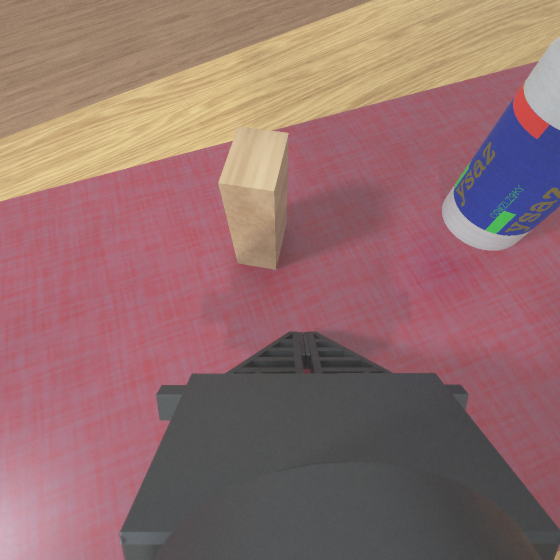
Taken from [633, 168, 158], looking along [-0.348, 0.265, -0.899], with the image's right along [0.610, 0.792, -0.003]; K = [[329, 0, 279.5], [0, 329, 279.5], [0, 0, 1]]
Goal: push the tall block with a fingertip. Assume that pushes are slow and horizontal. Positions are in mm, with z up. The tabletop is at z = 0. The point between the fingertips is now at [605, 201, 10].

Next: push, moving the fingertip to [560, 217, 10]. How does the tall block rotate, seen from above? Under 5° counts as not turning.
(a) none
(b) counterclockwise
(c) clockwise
a

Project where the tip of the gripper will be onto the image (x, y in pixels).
[270, 253]

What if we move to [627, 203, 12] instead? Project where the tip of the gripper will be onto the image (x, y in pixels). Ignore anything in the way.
[337, 374]
